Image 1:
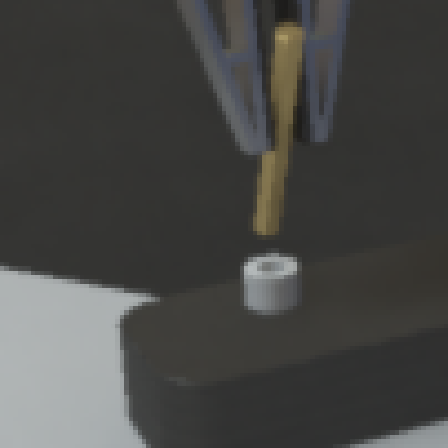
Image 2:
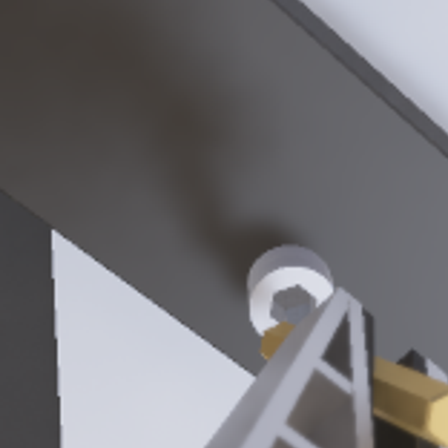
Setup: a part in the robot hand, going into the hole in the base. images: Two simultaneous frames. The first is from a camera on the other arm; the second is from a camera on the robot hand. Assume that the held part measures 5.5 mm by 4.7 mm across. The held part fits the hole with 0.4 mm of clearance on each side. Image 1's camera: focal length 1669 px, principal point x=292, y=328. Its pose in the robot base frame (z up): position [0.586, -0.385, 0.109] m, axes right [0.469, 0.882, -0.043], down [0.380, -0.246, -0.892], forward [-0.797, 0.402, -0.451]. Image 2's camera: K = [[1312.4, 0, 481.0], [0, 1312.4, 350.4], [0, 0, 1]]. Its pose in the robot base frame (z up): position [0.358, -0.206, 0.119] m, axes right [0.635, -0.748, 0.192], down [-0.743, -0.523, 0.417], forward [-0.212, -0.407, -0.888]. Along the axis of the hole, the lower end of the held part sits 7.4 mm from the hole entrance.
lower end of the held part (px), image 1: x=267, y=228
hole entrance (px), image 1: x=271, y=266
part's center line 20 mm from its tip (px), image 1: x=276, y=152
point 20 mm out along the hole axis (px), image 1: x=266, y=173
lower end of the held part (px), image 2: x=280, y=343
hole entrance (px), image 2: x=293, y=307
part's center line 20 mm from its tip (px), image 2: x=337, y=368
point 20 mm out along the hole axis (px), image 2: x=305, y=378
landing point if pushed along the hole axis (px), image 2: x=276, y=319
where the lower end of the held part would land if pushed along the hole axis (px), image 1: x=268, y=261
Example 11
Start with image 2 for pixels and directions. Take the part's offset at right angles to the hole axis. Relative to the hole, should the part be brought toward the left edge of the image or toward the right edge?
It should be brought toward the right edge.
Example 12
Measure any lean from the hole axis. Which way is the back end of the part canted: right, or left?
It's canted right.
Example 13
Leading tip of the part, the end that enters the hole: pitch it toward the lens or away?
Toward the lens
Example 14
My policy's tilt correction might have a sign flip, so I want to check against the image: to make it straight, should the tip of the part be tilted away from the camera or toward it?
The tip should be tilted toward the camera.
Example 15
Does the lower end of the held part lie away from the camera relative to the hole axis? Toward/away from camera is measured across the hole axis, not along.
yes
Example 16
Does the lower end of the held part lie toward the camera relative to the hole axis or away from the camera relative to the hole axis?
away
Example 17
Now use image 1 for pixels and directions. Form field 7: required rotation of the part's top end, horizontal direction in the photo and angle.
Left, 7.2°
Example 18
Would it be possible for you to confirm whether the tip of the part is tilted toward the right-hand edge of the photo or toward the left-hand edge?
It is tilted toward the left-hand edge.
